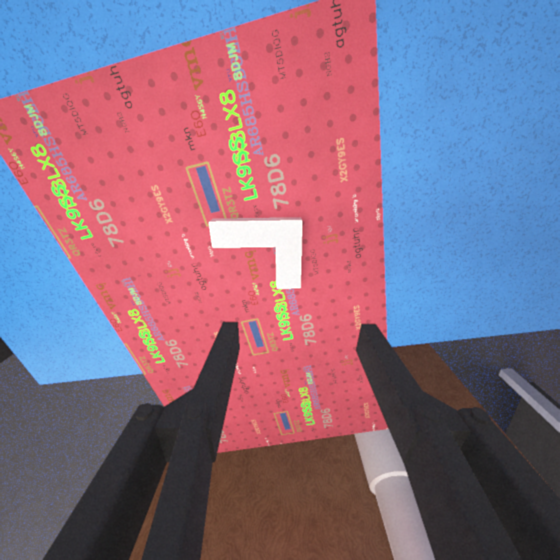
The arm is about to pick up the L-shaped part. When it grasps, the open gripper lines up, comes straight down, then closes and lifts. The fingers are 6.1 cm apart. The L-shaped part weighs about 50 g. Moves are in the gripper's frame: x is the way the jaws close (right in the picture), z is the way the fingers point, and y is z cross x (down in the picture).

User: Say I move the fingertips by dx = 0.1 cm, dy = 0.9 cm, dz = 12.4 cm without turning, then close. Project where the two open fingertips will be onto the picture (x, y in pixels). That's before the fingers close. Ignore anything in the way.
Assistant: [259, 262] and [320, 263]

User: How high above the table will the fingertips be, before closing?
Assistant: 2.4 cm

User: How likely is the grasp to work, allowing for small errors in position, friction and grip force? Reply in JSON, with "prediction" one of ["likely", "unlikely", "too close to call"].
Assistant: {"prediction": "unlikely"}

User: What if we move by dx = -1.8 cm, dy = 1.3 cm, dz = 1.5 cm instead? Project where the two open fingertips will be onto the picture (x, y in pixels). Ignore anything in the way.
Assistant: [213, 336] and [316, 337]

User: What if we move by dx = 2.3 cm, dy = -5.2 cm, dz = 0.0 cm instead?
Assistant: [288, 236] and [434, 239]
